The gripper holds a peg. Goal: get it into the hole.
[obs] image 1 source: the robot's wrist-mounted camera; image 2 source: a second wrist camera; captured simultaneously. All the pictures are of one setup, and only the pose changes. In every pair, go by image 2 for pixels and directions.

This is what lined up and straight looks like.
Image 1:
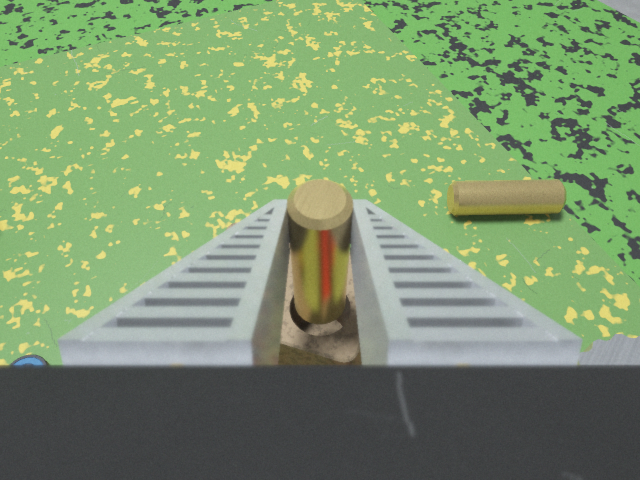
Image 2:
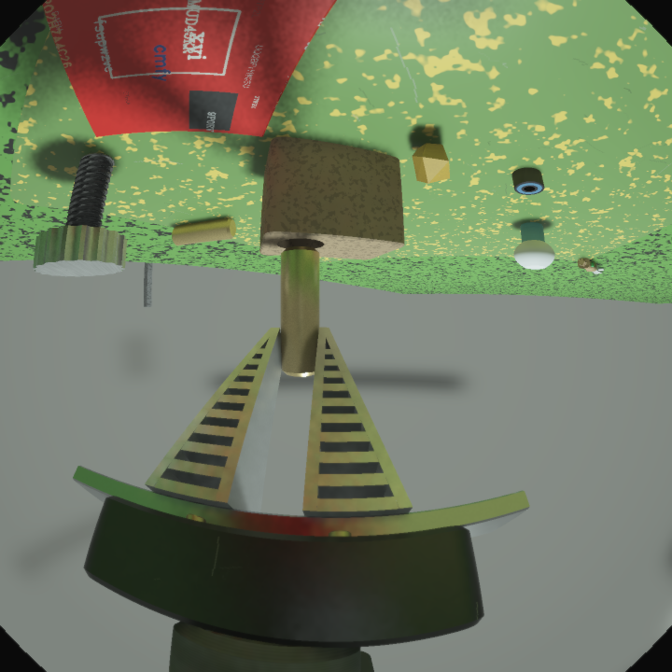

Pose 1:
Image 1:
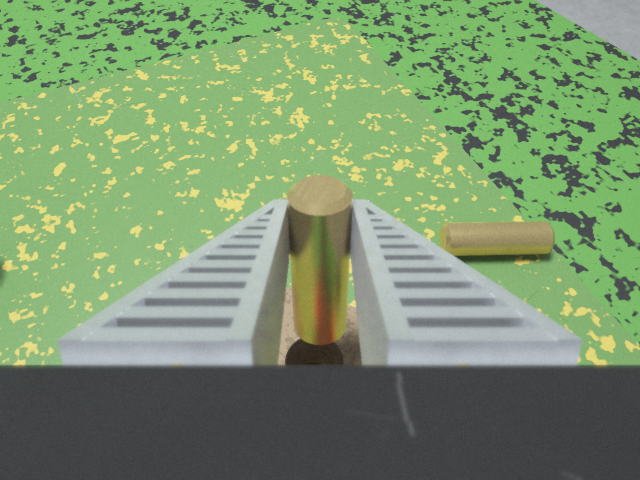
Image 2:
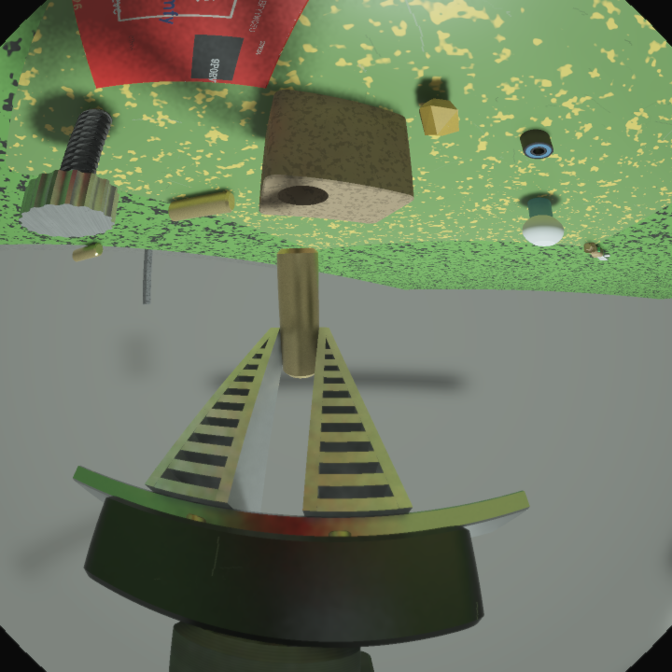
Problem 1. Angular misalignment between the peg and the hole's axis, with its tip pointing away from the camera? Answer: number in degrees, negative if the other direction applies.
-13
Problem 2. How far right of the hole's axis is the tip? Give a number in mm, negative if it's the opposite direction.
-1.8
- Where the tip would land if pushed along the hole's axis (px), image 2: (298, 198)
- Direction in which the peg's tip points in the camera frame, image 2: [0.00, -0.95, -0.32]
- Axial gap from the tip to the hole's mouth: 22.7 mm

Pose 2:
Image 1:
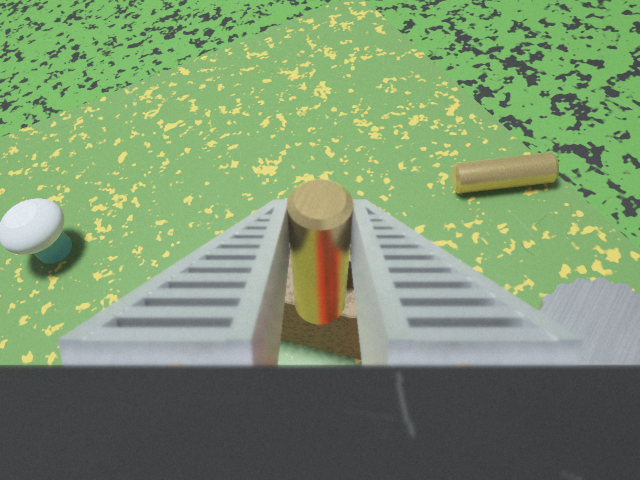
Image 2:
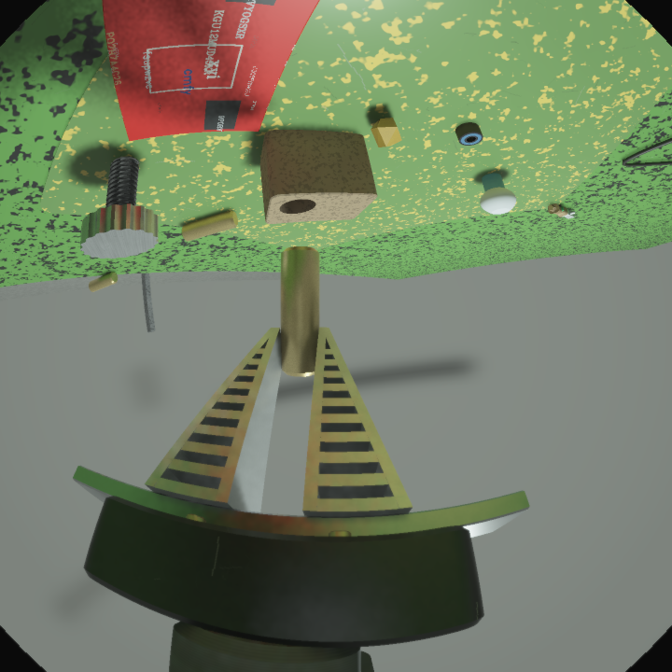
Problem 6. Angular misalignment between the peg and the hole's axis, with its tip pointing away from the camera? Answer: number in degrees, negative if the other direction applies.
-1
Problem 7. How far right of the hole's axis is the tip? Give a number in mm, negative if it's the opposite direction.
-1.6
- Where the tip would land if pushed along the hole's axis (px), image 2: (291, 182)
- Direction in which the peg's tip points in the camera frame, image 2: [0.00, -1.00, -0.09]
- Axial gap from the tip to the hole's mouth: 35.1 mm

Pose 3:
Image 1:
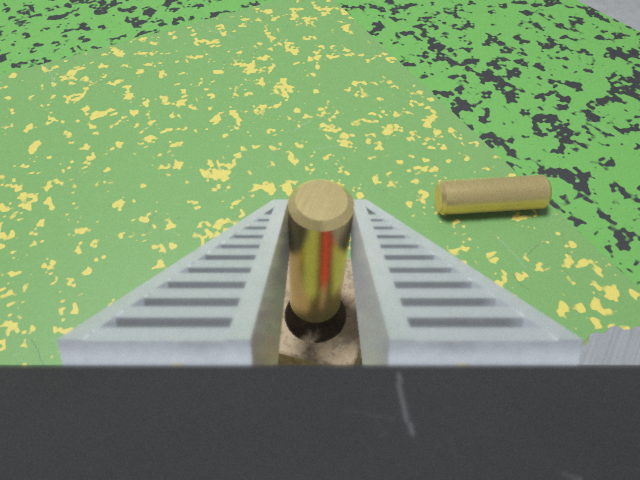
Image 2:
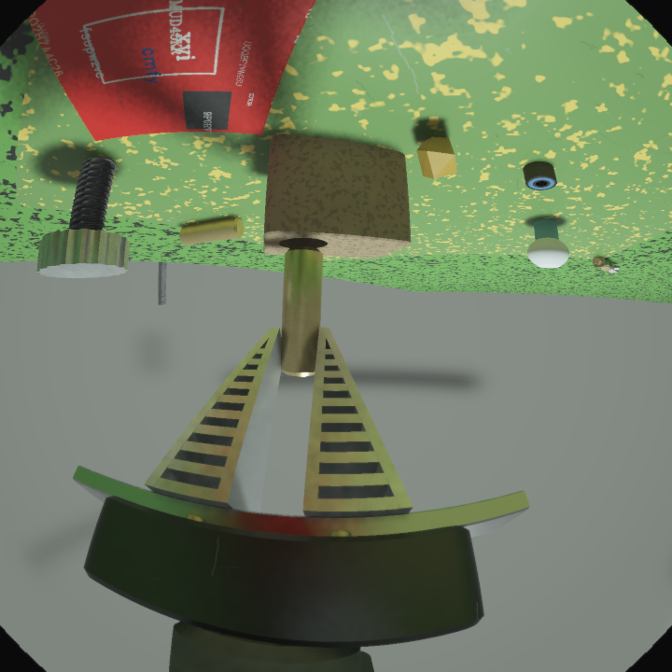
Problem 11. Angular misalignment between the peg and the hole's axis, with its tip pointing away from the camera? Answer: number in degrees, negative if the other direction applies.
1
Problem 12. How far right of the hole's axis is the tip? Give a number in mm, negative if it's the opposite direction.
0.6
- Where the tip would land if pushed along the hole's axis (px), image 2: (304, 245)
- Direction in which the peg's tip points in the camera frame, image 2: [0.04, -1.00, -0.07]
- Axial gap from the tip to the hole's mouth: 2.0 mm

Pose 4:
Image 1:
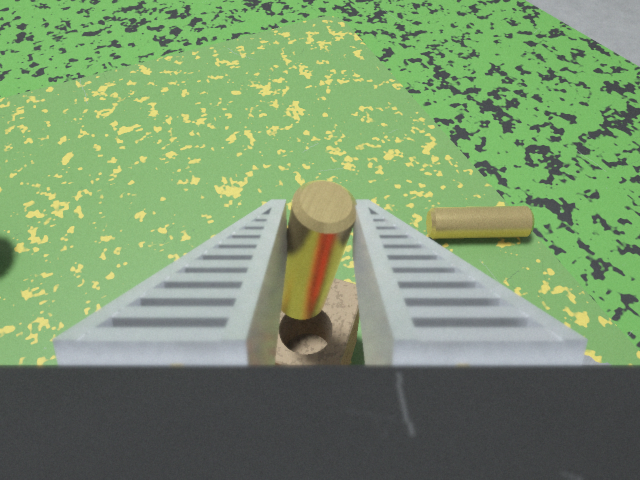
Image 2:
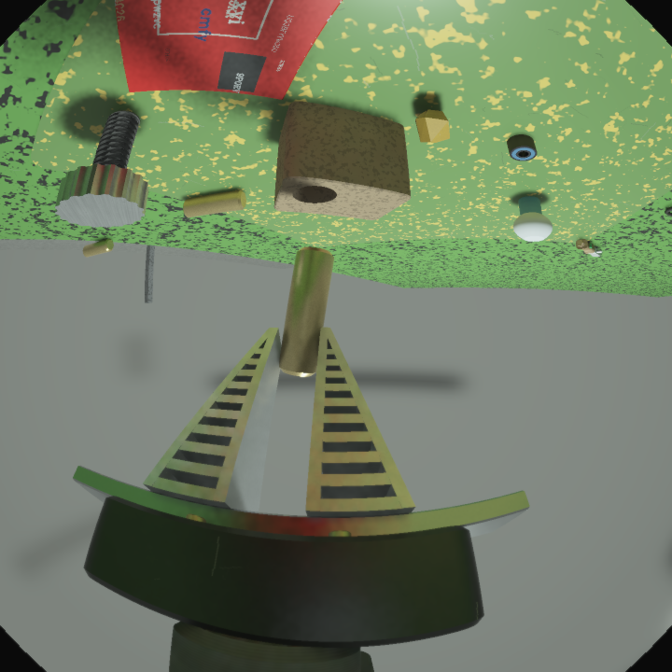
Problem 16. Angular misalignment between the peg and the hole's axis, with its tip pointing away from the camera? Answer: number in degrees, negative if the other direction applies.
2
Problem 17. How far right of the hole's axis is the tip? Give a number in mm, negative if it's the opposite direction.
1.1
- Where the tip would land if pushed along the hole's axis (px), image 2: (316, 192)
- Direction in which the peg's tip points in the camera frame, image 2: [0.15, -0.99, -0.04]
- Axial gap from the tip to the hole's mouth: 29.8 mm
